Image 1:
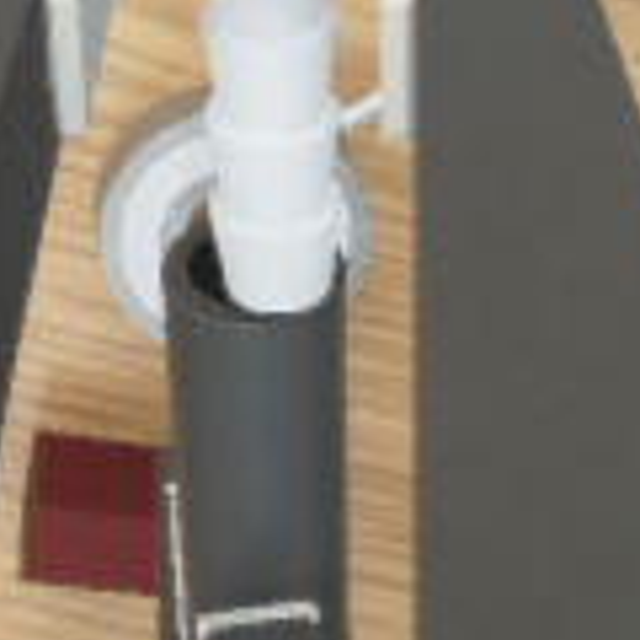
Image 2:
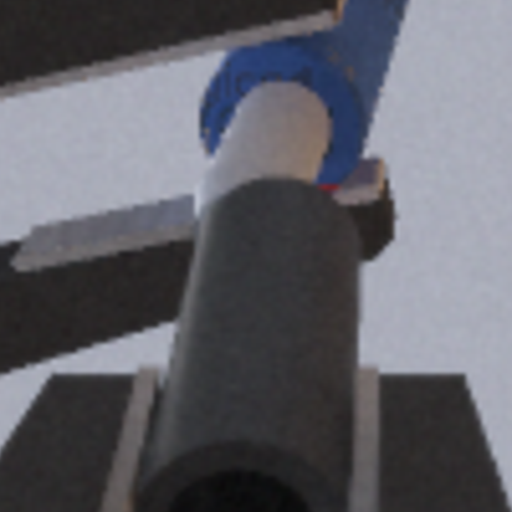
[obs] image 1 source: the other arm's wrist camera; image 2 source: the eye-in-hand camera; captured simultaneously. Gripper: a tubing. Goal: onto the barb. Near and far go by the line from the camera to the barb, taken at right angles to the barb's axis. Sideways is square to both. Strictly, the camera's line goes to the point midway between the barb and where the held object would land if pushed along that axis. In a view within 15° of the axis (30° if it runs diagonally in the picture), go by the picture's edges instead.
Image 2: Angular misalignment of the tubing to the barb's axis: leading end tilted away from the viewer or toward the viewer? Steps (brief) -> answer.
Leading end at (279, 253)
30 mm back along its center line: (256, 421)
If it were straight, that would be at (218, 421)
The difference has a component of 13.8 px toward the viewer
At about 14.29 px/mm, that's 13.8 / 14.29 = 1.0 mm
Its rear end leans asin(1.0 / 30) = 2° that way, so its leading end points away from the viewer
=> away
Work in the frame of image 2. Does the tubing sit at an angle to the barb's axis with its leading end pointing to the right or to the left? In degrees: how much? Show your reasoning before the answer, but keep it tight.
Leading end at (279, 253)
30 mm back along its center line: (256, 421)
If it were straight, that would be at (218, 421)
The difference has a component of 35.5 px to the right
At about 16.0 px/mm, that's 35.5 / 16.0 = 2.2 mm
Its rear end leans asin(2.2 / 30) = 4° that way, so its leading end points to the left
=> left, 4 degrees
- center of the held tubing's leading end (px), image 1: (253, 265)
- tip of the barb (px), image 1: (279, 283)
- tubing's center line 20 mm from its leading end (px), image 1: (261, 478)
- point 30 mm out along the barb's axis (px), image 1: (294, 616)
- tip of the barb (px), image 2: (236, 234)
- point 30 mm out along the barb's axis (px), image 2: (167, 398)
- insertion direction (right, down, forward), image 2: [0.06, -0.31, 0.95]
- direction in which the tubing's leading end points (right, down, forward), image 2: [-0.02, -0.31, 0.95]
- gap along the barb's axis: 0.6 mm
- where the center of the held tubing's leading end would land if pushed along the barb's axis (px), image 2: (280, 250)
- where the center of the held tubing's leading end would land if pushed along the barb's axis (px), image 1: (252, 257)
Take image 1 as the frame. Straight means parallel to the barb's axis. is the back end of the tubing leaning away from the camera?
yes
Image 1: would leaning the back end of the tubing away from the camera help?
no
